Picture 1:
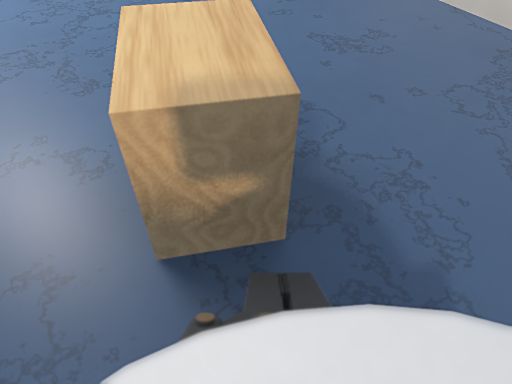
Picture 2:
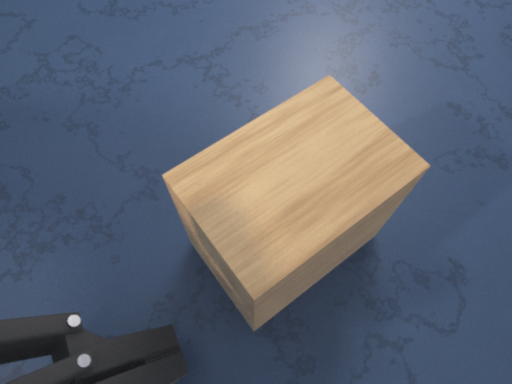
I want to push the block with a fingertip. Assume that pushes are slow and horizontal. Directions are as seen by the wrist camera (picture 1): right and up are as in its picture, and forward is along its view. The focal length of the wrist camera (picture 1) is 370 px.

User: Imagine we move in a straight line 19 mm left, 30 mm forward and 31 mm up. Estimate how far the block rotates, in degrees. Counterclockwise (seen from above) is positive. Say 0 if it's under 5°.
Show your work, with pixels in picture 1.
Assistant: The push goes from (280, 300) to (231, 208).
In picture 1, it goes mostly up.
The center of mass is at (204, 124). Projected to the push's height, it's at (208, 161).
The push's line passes through the center of mass.
Pushing up, through the center of mass, slides it with almost no turn.
Answer: 0
